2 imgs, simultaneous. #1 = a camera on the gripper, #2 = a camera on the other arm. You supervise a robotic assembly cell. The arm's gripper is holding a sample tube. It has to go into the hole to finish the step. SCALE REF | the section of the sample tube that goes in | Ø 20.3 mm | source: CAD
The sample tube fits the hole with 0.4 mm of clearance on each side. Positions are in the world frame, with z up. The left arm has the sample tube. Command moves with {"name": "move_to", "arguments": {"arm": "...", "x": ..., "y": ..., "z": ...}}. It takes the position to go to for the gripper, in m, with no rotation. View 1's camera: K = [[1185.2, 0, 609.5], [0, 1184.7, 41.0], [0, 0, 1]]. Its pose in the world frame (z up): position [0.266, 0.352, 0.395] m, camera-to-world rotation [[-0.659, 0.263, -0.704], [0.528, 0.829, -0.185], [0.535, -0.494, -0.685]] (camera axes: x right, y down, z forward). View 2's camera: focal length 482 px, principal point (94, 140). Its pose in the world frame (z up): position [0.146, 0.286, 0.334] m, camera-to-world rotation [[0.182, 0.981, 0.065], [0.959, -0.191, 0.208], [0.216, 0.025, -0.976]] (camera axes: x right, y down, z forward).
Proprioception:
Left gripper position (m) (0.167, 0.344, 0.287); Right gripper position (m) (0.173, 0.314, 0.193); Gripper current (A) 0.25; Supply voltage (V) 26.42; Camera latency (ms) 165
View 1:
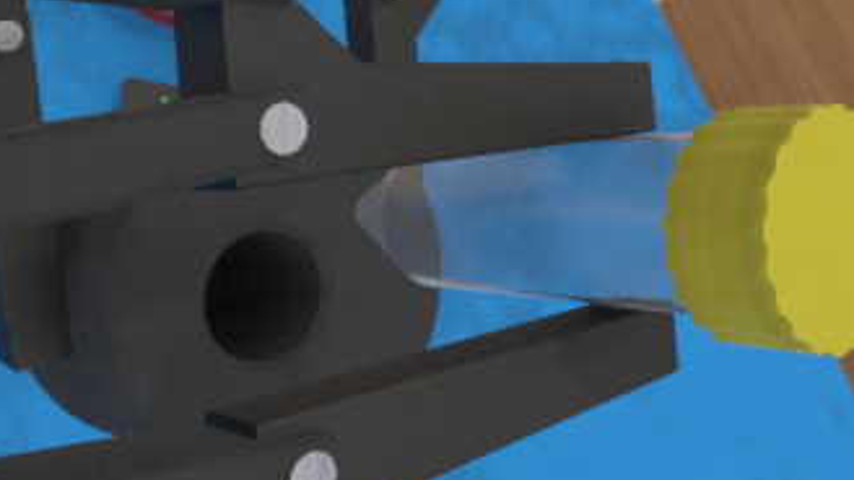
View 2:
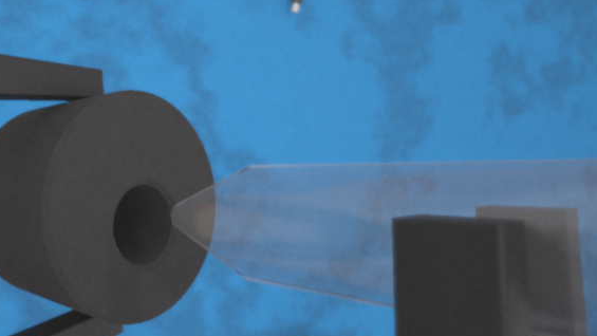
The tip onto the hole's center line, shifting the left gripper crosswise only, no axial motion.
{"name": "move_to", "arguments": {"arm": "left", "x": 0.175, "y": 0.355, "z": 0.282}}
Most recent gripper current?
0.25 A
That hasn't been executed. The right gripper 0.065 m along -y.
{"name": "move_to", "arguments": {"arm": "right", "x": 0.173, "y": 0.249, "z": 0.193}}
